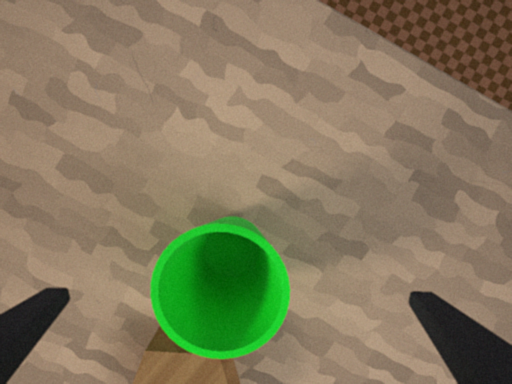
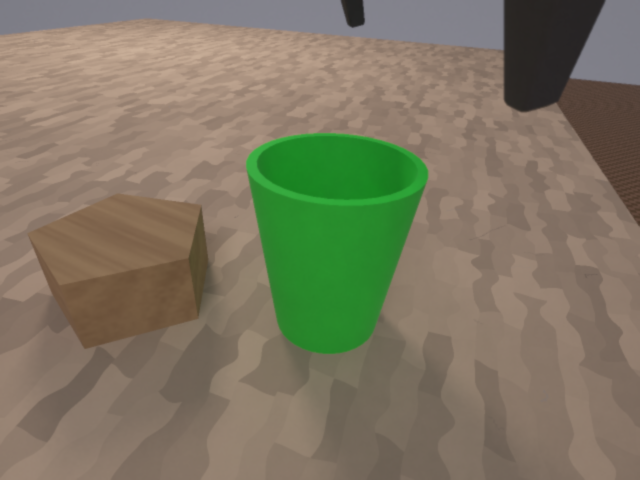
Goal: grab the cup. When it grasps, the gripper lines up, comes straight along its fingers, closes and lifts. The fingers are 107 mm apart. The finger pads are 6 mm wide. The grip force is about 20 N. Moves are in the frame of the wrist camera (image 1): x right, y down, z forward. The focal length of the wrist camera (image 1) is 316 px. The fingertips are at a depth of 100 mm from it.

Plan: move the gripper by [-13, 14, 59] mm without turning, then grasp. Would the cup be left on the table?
No.

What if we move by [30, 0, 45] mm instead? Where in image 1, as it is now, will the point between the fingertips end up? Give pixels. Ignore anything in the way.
[309, 263]
